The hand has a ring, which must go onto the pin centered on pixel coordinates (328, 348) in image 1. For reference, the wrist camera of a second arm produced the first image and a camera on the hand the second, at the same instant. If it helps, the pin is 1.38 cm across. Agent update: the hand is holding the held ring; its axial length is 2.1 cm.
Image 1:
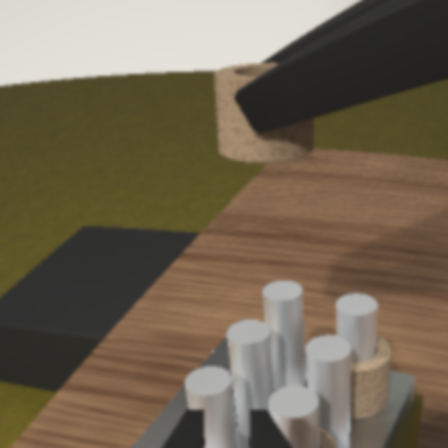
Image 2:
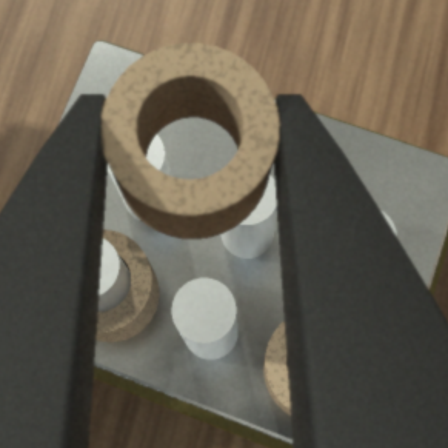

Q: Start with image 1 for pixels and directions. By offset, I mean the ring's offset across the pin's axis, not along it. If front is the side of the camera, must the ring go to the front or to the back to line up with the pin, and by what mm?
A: To the front, 1.7 mm.
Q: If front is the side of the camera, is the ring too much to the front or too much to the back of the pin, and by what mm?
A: Too much to the back, 1.7 mm.
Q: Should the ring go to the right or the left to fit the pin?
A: It should go to the right.
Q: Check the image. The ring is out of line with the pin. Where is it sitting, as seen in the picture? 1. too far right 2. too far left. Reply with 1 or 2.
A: 2
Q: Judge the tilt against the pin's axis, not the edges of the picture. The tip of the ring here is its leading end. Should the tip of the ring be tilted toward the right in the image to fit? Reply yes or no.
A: yes
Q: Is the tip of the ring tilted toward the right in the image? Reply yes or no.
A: no
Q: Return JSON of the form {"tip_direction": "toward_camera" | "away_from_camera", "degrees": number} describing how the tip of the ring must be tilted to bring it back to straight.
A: {"tip_direction": "away_from_camera", "degrees": 2}
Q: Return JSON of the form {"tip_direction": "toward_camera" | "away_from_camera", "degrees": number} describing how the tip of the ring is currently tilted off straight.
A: {"tip_direction": "toward_camera", "degrees": 2}
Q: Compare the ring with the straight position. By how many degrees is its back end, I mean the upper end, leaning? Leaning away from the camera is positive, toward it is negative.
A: +2°
